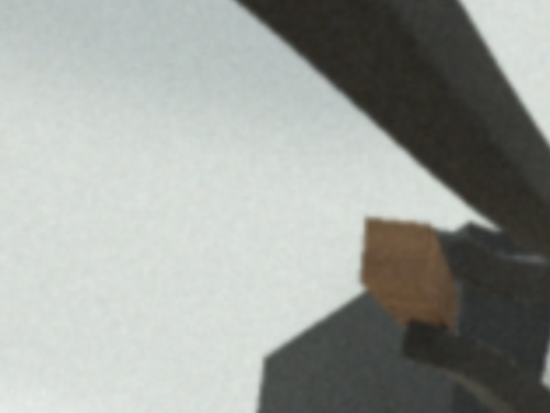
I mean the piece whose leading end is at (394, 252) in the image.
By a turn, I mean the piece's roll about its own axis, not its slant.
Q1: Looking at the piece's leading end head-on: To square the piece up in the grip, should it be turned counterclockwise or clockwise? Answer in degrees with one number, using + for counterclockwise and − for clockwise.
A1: -8
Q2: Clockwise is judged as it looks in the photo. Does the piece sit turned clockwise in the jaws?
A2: no
